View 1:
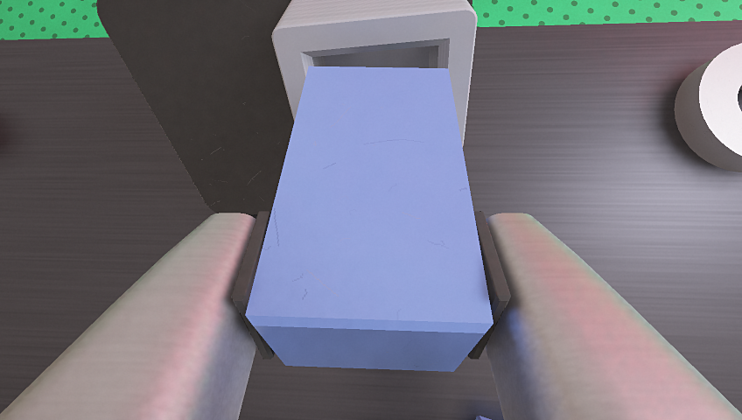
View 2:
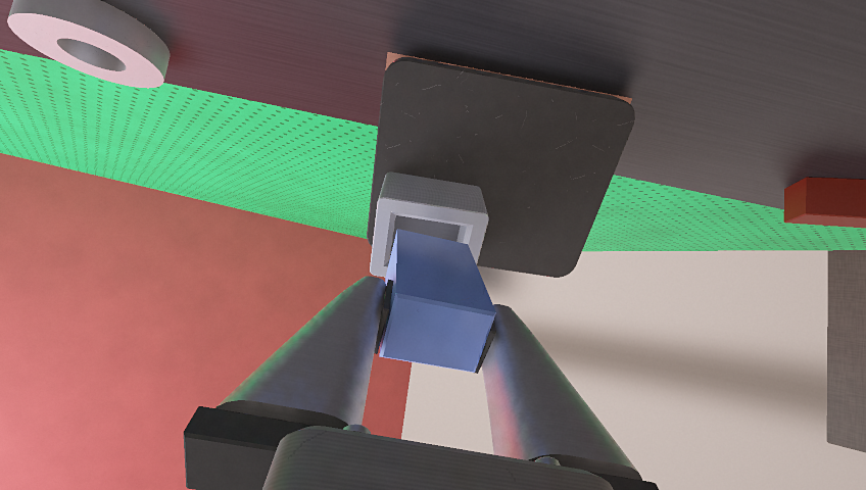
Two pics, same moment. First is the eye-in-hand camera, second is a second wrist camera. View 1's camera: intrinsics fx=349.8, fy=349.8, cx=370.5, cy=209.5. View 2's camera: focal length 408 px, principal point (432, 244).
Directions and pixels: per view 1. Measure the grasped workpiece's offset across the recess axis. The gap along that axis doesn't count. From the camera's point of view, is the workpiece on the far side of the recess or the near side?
The near side

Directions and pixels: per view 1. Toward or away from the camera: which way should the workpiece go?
Away from the camera

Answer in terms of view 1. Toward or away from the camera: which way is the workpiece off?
Toward the camera

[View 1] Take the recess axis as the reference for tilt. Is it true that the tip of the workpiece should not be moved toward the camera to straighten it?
Yes

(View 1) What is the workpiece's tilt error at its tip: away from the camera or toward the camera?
The tip is off by 8.7° toward the camera.

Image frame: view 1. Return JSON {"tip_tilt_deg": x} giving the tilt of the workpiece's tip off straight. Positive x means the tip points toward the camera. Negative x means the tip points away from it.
{"tip_tilt_deg": 8.7}

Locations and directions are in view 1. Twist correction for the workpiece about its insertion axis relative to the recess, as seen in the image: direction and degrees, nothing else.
counterclockwise 5.1°

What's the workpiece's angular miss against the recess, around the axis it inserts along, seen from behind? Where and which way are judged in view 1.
5.1 degrees clockwise

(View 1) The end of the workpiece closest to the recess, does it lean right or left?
It leans right.

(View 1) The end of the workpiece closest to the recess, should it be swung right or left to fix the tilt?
It should be swung left.
